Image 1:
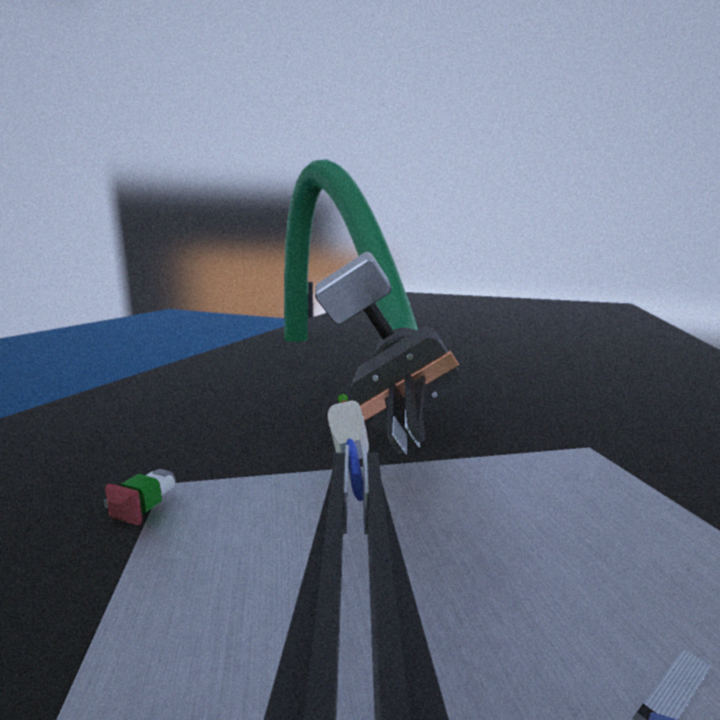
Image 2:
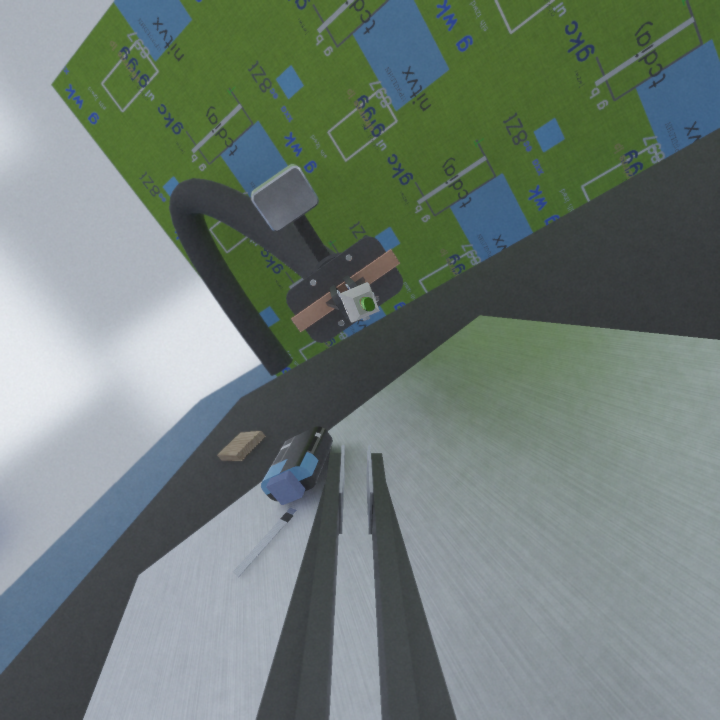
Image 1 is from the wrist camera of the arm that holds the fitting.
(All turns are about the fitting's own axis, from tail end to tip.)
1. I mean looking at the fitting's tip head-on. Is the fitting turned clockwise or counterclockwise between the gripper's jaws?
Clockwise
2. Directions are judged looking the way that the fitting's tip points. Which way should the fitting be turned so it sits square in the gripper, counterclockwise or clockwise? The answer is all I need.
Clockwise
